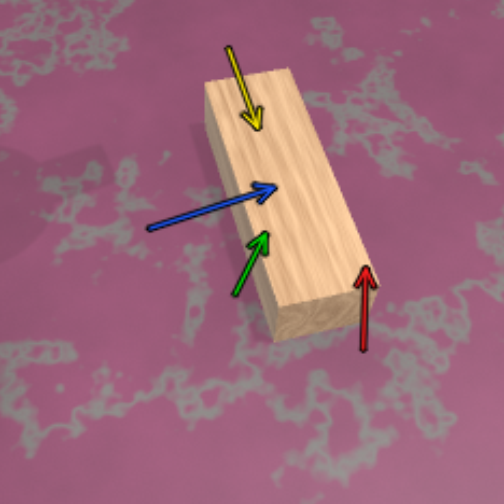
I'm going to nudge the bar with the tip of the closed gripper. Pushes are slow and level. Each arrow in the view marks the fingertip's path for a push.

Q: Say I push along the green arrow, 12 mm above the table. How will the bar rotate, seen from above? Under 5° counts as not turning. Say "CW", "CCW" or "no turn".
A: CCW
